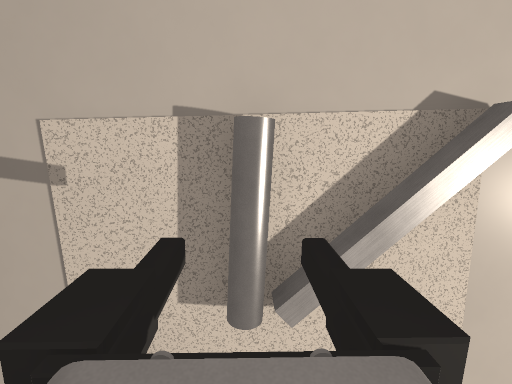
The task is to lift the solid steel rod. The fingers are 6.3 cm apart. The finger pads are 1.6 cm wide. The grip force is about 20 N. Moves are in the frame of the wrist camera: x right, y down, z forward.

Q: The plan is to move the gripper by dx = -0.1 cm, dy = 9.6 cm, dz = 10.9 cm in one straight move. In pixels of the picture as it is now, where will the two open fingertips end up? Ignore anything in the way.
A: (215, 327) and (281, 326)

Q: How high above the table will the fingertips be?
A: 1.7 cm

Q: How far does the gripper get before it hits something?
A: About 12.3 cm
